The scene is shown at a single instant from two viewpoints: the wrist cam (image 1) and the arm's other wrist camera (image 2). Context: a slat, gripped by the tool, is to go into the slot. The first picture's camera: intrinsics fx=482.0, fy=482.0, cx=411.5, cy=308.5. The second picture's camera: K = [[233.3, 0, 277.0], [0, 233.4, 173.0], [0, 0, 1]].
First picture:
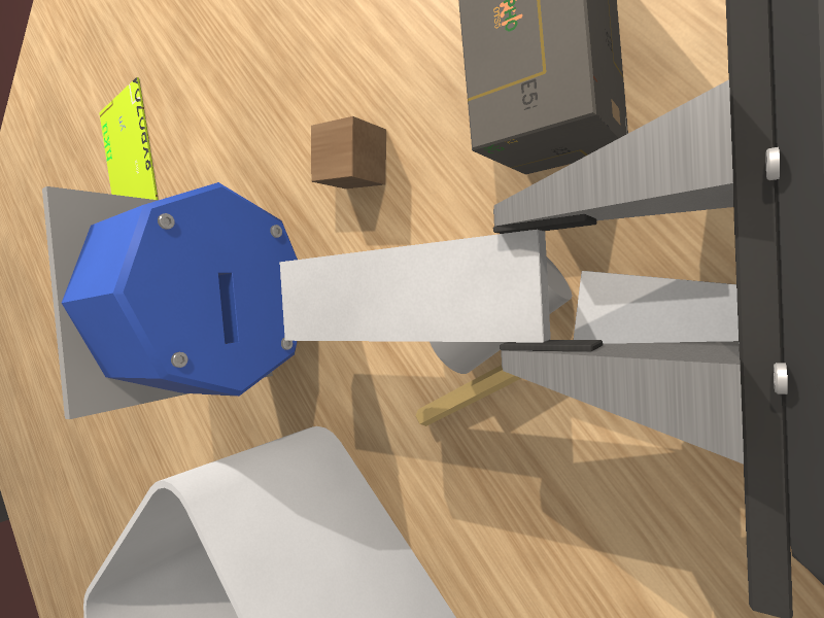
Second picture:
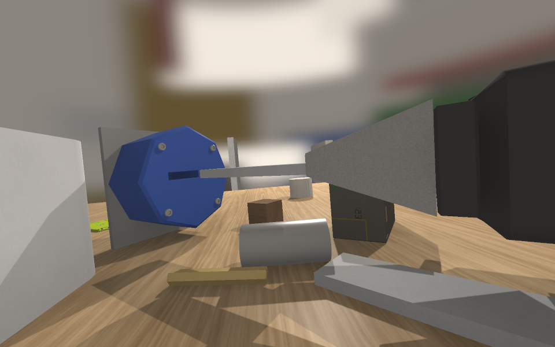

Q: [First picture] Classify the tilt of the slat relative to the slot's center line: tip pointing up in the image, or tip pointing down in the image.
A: Up
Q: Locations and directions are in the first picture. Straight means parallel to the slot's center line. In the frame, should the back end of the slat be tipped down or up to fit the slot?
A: up
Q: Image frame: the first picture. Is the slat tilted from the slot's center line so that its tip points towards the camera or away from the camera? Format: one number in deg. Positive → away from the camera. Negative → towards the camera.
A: -0.9
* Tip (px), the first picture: (288, 301)
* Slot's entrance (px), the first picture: (228, 308)
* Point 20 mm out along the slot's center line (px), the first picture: (263, 304)
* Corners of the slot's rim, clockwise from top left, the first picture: (218, 273), (232, 273), (238, 342), (225, 344)
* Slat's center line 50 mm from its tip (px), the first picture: (413, 293)
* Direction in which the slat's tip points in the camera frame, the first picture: [-0.83, 0.03, 0.56]
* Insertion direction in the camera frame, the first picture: [-0.82, 0.07, 0.57]
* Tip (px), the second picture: (215, 172)
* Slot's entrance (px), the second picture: (184, 175)
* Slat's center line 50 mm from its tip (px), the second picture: (276, 169)
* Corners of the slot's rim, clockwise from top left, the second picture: (168, 172), (198, 170), (198, 177), (169, 180)
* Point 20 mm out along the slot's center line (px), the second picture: (202, 173)
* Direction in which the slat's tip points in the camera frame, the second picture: [-0.83, 0.03, 0.56]
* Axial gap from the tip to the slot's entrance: 32.8 mm
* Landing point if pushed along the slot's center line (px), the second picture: (184, 175)
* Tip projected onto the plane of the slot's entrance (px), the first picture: (228, 308)
